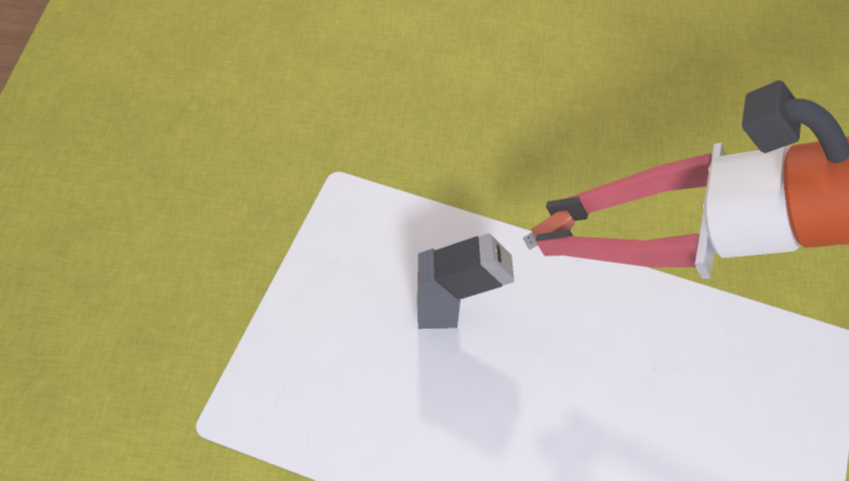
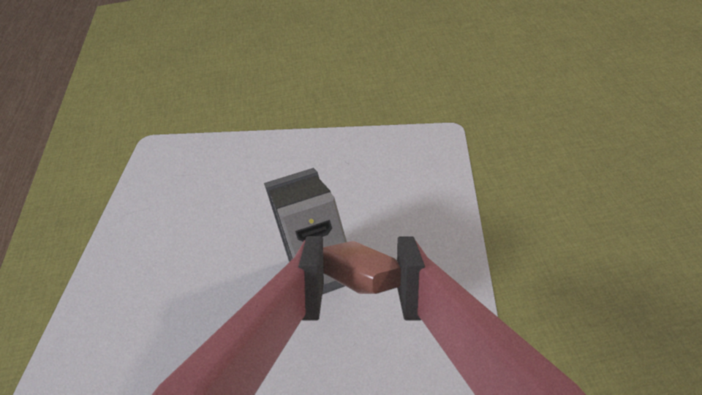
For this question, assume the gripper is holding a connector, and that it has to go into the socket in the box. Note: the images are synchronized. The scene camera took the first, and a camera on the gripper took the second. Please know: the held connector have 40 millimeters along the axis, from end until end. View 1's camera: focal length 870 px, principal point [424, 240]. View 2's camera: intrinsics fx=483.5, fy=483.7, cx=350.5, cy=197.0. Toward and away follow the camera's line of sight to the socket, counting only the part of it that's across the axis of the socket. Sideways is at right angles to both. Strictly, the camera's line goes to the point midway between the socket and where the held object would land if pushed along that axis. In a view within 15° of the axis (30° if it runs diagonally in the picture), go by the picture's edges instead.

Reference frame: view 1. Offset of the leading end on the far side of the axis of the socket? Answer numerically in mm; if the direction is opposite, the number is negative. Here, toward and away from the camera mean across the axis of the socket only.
1
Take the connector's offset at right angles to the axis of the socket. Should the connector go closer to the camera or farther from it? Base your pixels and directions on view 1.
Closer
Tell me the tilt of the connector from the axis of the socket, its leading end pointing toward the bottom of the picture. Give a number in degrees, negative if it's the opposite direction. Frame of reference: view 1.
14.4
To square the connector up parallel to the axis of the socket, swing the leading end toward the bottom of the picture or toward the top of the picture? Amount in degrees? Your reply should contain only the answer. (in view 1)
14.4 deg up
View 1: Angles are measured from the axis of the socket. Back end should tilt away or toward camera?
toward
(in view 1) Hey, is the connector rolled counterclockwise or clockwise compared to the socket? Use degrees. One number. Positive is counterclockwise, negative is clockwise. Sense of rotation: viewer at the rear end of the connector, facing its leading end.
-14.7
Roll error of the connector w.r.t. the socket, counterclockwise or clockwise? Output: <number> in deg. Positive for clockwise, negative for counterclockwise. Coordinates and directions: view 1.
14.7
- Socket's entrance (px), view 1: [499, 253]
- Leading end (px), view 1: [526, 244]
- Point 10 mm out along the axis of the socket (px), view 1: [510, 249]
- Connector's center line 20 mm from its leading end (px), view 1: [548, 230]
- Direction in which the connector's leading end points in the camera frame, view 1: [-0.83, 0.54, 0.16]
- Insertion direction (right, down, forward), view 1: [-0.86, 0.30, 0.41]
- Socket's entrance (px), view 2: [314, 232]
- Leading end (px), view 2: [325, 250]
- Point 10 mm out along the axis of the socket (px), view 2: [318, 239]
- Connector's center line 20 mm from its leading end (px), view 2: [354, 264]
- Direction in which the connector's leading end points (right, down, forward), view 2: [-0.56, -0.17, 0.81]
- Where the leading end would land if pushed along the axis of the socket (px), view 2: [316, 233]
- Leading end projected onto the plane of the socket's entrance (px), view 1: [499, 253]
